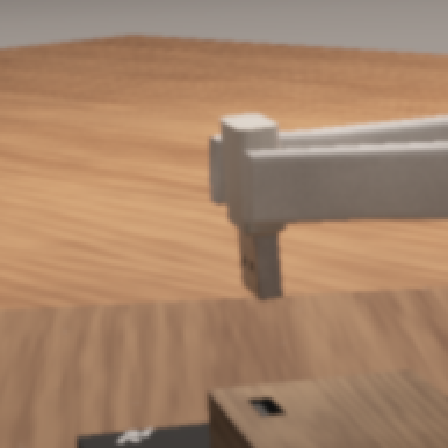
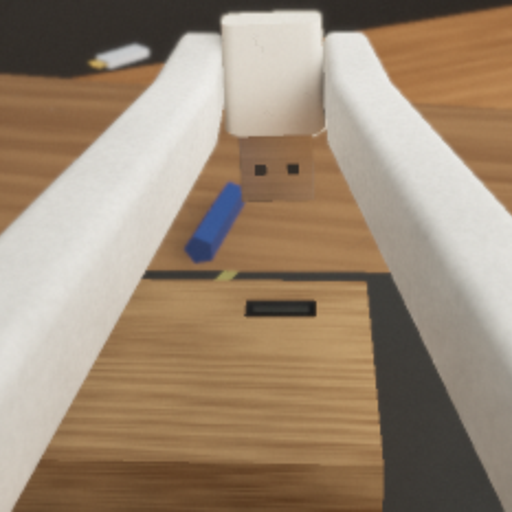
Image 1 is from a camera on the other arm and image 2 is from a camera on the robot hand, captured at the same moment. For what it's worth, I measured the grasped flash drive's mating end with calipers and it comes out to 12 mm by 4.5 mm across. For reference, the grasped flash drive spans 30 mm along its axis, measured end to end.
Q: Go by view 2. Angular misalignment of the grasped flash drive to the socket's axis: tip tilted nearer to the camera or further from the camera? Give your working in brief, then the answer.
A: Tip at [278, 195]
30 mm back along its center line: [271, 20]
If it were straight, that would be at [275, 23]
The difference has a component of 3.0 px further from the camera
At about 1.9 px/mm, that's 3.0 / 1.9 = 1.6 mm
Its rear end leans asin(1.6 / 30) = 3° that way, so its tip points nearer to the camera
Final answer: Nearer
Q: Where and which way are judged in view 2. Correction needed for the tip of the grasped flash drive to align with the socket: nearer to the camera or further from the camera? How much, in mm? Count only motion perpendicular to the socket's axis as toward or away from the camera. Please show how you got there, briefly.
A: View 2: tip at [278, 195], socket at [280, 308]
View 1: tip at [262, 291], socket at [266, 406]
Let g be the gap along the axis, d the offset away from view 2's camera, and s the offset to the right in view 2
s ≈ 0.0 mm
In view 2 it looks 17.5 mm out along the axis: 0.81 g + 0.59 d = 17.5
In view 1 it looks 0.1 mm across the axis (right is positive): -0.96 d - 0.28 s = 0.1
Solving: g = 21.7 mm, d = -0.1 mm
Final answer: 0.1 mm further
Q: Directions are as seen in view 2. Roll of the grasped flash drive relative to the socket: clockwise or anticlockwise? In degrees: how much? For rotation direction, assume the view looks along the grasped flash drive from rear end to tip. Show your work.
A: Across its tip, its midline runs from [242, 196] to [314, 194]
Matched to the socket, that would run from [242, 196] to [314, 195]
So it's rolled about 2° anticlockwise
Final answer: 2° anticlockwise
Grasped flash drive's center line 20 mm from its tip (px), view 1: [253, 181]
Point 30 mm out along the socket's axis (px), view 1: [260, 245]
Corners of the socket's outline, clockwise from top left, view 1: [246, 399], [271, 396], [287, 414], [261, 416]
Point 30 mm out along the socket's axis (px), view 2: [277, 149]
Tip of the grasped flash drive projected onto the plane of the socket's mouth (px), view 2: [280, 308]
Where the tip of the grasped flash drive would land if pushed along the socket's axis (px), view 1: [266, 406]
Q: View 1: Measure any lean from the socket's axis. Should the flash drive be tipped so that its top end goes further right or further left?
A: right
